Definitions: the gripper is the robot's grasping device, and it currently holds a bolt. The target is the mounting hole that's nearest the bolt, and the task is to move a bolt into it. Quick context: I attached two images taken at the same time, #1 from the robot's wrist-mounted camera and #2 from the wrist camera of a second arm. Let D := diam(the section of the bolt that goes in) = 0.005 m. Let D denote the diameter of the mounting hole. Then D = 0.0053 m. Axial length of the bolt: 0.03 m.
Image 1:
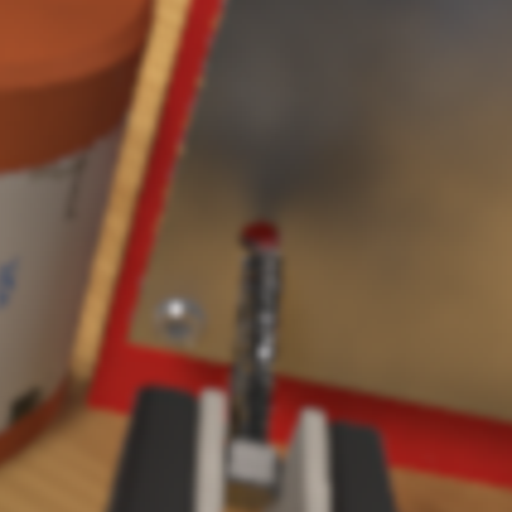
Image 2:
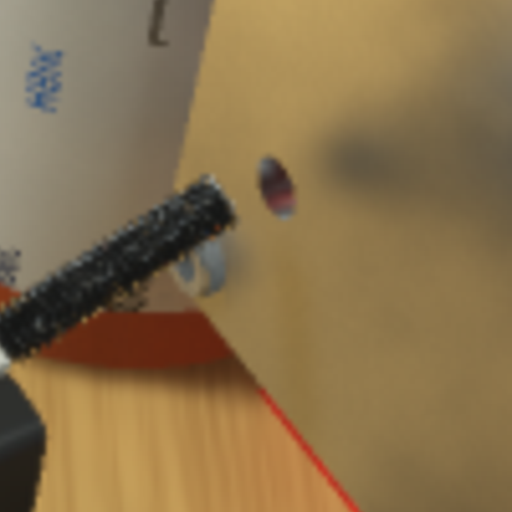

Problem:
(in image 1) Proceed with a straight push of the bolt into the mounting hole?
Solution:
No. Swing the bolt's rear end 4° to the right and 19° nearer to the camera, pivoting on its leading end. Shift the bolt 1.1 mm further from the camera. Then guide it straight in.
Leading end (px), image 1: (263, 258)
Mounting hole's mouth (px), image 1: (260, 238)
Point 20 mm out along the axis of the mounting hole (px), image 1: (259, 349)
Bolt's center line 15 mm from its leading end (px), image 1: (252, 372)
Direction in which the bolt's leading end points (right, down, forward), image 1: [0.06, -0.89, 0.46]
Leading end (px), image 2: (222, 199)
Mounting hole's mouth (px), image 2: (276, 187)
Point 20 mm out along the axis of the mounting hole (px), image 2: (61, 267)
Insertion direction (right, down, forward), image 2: [0.87, -0.33, 0.35]
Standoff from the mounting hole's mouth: 5.4 mm
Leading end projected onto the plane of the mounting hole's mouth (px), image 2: (279, 177)
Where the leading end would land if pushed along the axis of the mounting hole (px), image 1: (263, 231)
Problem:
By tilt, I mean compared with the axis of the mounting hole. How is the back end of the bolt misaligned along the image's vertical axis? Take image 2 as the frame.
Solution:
Tilted down
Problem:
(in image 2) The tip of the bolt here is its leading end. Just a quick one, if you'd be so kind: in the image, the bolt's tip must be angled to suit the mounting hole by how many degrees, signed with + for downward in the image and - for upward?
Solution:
+12°
